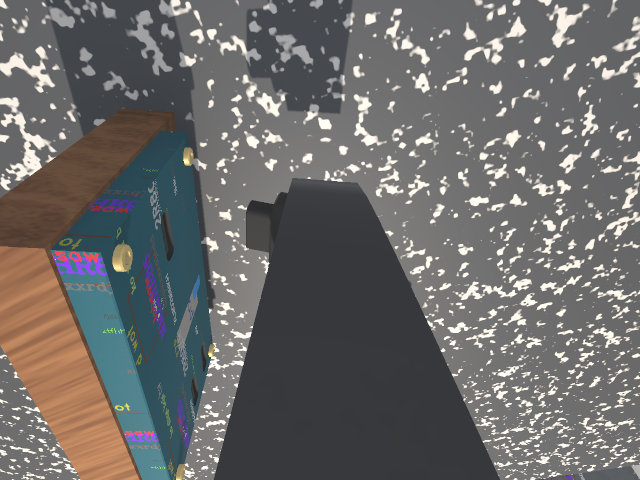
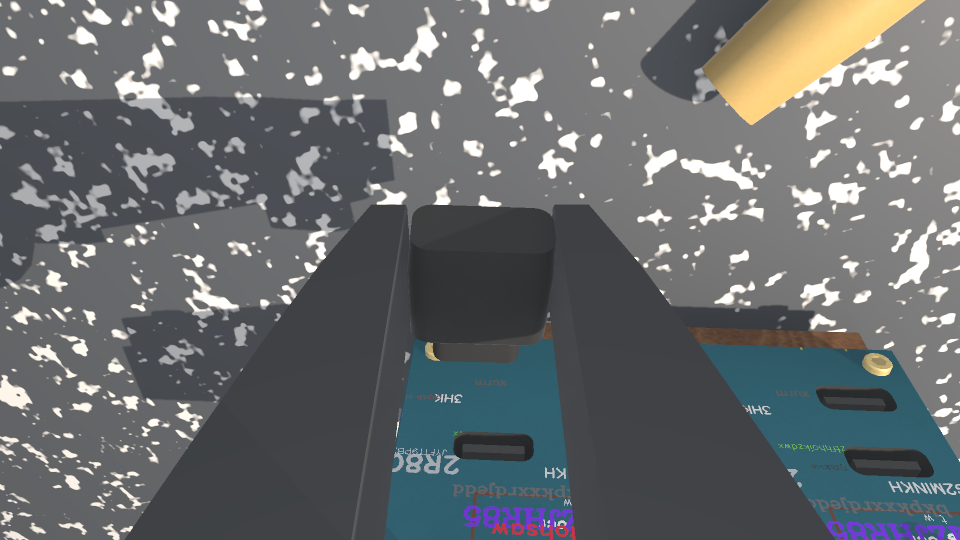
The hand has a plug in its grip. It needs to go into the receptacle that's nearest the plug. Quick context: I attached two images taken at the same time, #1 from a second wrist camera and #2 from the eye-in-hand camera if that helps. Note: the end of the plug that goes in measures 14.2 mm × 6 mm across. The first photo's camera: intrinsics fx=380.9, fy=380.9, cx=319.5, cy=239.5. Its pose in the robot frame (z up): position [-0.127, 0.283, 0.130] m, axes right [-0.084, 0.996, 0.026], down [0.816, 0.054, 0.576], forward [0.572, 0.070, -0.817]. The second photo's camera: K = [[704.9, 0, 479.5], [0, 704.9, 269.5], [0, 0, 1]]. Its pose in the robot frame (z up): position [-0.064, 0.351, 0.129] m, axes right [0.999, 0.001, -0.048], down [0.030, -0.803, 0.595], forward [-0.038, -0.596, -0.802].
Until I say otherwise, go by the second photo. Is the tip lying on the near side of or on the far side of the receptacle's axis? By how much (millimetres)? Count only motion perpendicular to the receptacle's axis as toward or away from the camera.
2.9 mm to the far side
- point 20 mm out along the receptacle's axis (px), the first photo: (242, 240)
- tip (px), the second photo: (475, 348)
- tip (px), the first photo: (248, 224)
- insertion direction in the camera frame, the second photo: [0.00, 0.80, 0.60]
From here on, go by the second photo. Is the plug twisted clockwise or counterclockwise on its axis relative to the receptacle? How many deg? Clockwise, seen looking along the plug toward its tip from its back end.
3° counterclockwise
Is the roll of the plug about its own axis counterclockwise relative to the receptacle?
yes
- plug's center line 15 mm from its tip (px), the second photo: (479, 288)
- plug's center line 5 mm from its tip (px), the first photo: (266, 228)
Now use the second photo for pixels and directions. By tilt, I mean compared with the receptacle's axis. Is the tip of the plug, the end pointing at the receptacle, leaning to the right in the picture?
No
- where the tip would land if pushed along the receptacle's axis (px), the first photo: (169, 220)
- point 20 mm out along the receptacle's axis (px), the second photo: (495, 367)
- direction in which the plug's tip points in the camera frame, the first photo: [-0.98, -0.19, 0.04]
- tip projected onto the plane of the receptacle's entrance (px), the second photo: (476, 433)
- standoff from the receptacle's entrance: 21.5 mm
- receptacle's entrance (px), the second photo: (493, 446)
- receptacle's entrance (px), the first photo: (167, 236)
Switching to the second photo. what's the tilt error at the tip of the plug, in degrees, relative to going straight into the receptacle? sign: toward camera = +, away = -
-10°
